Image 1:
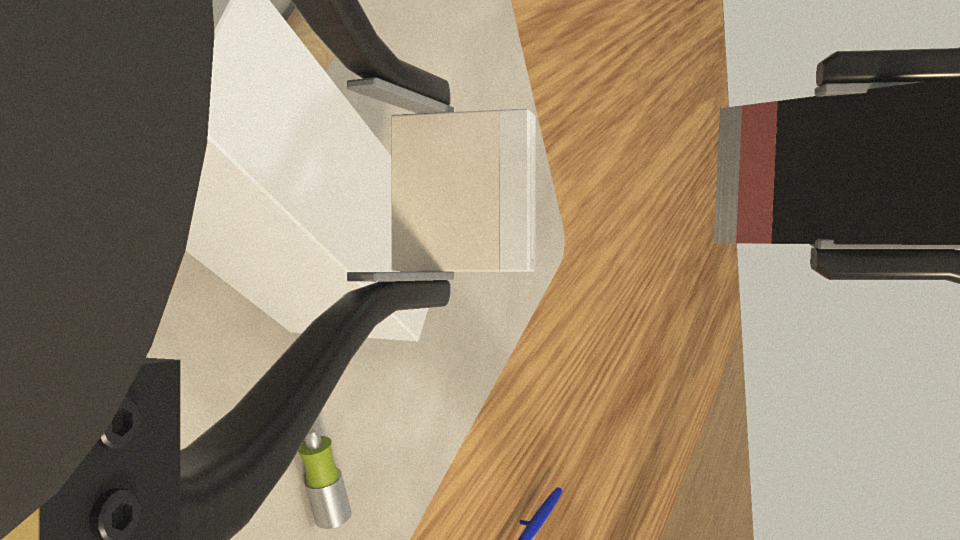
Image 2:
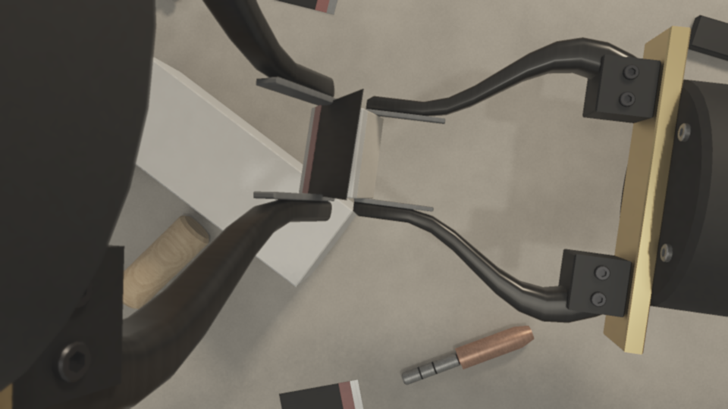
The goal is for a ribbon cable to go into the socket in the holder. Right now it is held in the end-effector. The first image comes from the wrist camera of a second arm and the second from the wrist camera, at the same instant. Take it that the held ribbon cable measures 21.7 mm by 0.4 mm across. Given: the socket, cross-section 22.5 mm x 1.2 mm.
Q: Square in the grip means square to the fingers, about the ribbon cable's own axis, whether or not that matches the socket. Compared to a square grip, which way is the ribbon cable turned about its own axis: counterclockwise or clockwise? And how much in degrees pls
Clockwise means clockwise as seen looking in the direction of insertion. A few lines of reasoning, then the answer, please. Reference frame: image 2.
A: Across its tip, its midline runs from (299, 191) to (312, 110)
Square in the fingers, that would run from (304, 191) to (307, 109)
So it's rolled about 7° clockwise
Answer: Clockwise, 7°
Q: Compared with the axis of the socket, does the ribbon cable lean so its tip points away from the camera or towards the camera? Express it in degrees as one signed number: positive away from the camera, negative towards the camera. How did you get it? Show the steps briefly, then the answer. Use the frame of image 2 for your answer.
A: Tip at (305, 150)
30 mm back along its center line: (338, 146)
If it were straight, that would be at (252, 139)
The difference has a component of 75.1 px towards the camera
At about 4.46 px/mm, that's 75.1 / 4.46 = 16.8 mm
Its back end leans asin(16.8 / 30) = 34° that way, so its tip points away from the camera
Answer: 34
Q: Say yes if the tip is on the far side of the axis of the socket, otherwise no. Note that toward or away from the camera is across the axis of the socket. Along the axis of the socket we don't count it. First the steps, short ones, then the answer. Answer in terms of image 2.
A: Image 2: tip at (305, 150), socket at (348, 152)
Image 1: tip at (717, 175), socket at (532, 191)
Let g be the gap along the axis, d the offset away from image 2's camera, and s the offset downward in image 2
s ≈ 2.1 mm
In image 2 it looks 10.6 mm out along the axis: 0.31 g + 0.95 d - 0.02 s = 10.6
In image 1 it looks 29.6 mm out along the axis: 0.98 g + 0.18 d + 0.03 s = 29.6
Solving: g = 29.9 mm, d = 1.5 mm
Answer: Yes
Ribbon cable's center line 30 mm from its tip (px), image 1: (912, 163)
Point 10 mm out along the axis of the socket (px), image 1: (592, 189)
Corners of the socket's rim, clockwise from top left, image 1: (532, 123), (533, 124), (533, 258), (532, 258)
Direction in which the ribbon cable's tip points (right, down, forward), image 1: [-0.66, -0.03, 0.75]
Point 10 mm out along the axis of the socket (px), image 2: (337, 149)
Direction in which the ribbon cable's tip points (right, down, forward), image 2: [-0.32, -0.05, 0.95]
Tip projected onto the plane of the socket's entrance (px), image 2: (342, 158)
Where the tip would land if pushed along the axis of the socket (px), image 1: (534, 180)
